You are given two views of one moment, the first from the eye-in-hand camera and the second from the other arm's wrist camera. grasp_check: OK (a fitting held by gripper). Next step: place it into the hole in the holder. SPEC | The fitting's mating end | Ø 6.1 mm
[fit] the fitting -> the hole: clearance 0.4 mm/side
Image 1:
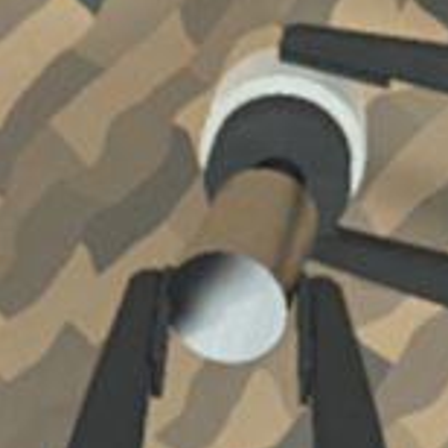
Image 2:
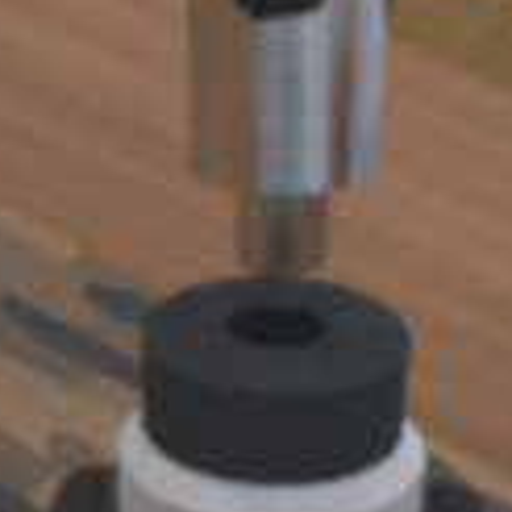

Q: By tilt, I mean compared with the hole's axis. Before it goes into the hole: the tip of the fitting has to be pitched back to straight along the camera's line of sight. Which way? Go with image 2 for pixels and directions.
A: Away from the lens
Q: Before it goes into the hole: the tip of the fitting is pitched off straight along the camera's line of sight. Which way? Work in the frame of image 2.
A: Toward the lens
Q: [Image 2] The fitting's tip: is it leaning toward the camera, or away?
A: toward
